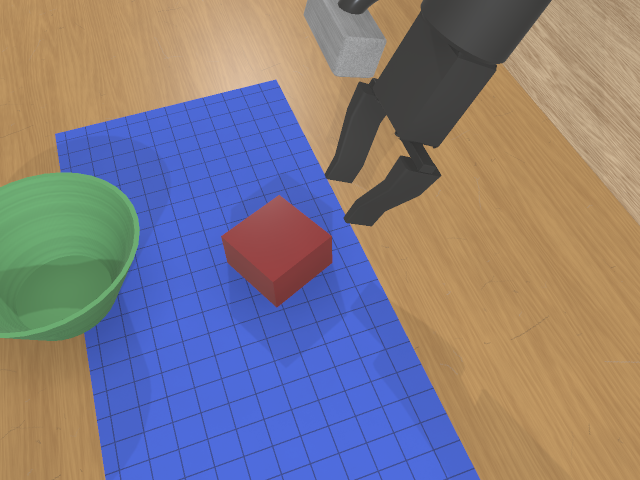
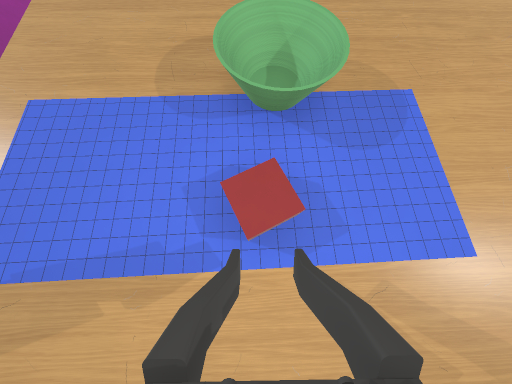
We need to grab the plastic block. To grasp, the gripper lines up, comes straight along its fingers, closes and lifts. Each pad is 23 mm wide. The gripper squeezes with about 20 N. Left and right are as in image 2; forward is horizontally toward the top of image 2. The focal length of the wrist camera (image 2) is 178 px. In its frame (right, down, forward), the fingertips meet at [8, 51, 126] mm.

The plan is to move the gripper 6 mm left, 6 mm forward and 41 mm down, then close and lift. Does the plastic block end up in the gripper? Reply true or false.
false

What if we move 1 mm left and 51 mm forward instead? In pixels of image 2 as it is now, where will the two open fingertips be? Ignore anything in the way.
[240, 194] and [288, 194]

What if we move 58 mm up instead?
[230, 277] and [325, 276]

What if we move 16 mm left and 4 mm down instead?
[218, 263] and [270, 263]

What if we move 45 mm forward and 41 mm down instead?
[244, 211] and [282, 211]

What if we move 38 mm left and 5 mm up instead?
[184, 264] and [240, 264]

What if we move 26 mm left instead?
[203, 263] and [256, 263]

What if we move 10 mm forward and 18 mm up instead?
[238, 249] and [299, 249]
